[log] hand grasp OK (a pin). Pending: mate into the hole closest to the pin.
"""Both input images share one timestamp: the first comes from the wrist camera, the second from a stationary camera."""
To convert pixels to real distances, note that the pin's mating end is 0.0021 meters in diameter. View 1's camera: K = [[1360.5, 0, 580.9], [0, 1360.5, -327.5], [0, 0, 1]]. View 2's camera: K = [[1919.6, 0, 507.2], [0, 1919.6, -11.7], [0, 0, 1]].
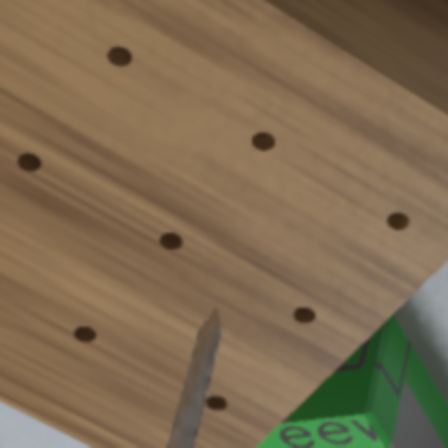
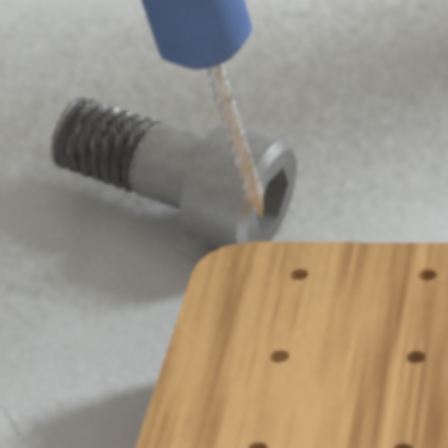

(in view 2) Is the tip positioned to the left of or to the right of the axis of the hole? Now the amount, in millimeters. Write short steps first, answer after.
Tip at (261, 215), hole at (279, 356)
Gap along the axis ≈ 21.4 mm
Pushed straight in, it lands at (276, 357)
Its miss has a component of 2.9 px to the left
Scale that way ≈ 8.02 px/mm
Offset = 2.9 / 8.02 = 0.4 mm
Answer: Left, 0.4 mm
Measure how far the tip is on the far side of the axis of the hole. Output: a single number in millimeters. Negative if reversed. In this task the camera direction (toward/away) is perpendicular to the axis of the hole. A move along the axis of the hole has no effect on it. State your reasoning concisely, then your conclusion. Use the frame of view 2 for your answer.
View 2: tip at (261, 215), hole at (279, 356)
View 1: tip at (216, 309), hole at (263, 141)
Let g be the gap along the axis, d the offset away from view 2's camera, and s the offset to the right in view 2
s ≈ -0.4 mm
In view 2 it looks 16.8 mm out along the axis: 0.79 g + 0.61 d = 16.8
In view 1 it looks -0.1 mm across the axis (right is positive): 0.99 d - 0.17 s = -0.1
Solving: g = 21.4 mm, d = -0.2 mm
Answer: -0.2
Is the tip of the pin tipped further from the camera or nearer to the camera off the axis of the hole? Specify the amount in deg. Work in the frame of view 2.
Further, 1 degree
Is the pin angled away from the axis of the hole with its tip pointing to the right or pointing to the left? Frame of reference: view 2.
Right
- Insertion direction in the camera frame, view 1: [-0.02, -0.39, 0.92]
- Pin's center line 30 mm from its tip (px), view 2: (194, 5)
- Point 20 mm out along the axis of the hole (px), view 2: (265, 224)
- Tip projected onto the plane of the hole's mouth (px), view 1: (263, 138)
